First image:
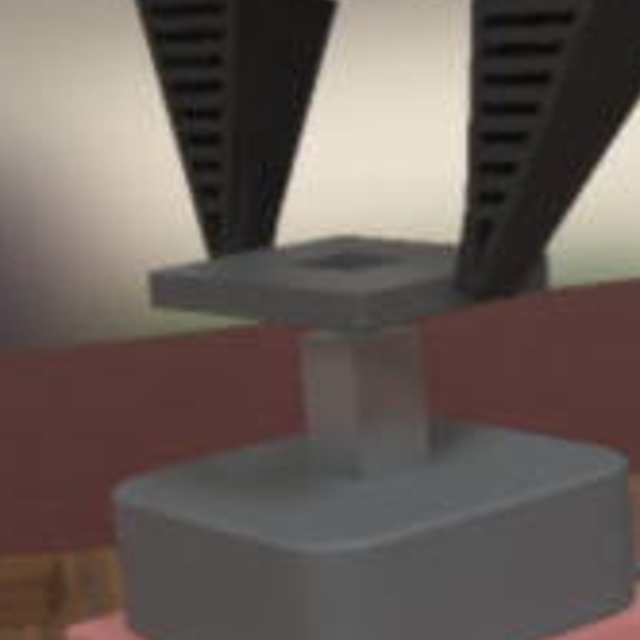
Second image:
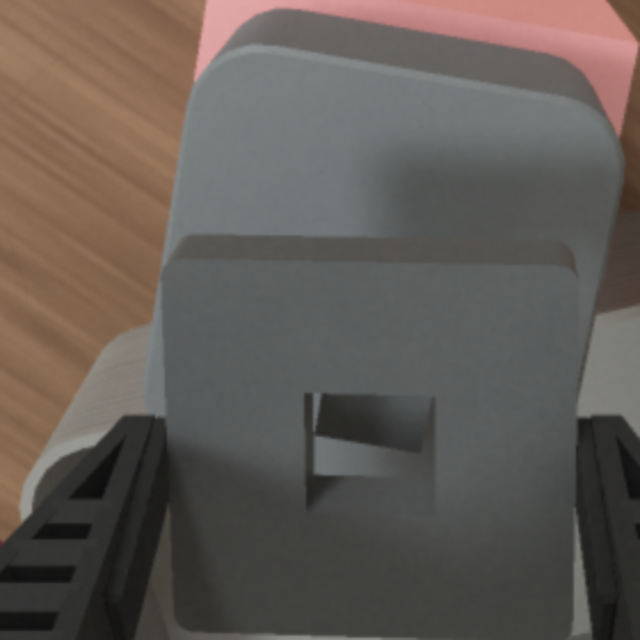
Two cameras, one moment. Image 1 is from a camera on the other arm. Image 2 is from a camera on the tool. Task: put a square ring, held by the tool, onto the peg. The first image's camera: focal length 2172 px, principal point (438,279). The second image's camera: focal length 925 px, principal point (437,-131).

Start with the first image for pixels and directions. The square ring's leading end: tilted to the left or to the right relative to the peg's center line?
Left

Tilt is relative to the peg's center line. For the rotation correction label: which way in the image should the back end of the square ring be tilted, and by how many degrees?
Left, 2°

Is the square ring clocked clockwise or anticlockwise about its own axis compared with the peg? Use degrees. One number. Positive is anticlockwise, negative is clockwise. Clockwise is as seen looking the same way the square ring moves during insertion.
10

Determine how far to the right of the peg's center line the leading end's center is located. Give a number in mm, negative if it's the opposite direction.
-0.7
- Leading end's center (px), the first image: (351,297)
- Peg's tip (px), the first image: (358,331)
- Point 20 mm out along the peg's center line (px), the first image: (346,190)
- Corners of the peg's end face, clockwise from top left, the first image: (299,335), (366,321), (418,328), (350,343)
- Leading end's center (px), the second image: (375,419)
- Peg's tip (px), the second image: (376,394)
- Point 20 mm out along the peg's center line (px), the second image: (362,543)
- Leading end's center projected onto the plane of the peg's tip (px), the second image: (378,387)
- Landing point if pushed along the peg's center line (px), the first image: (354,332)
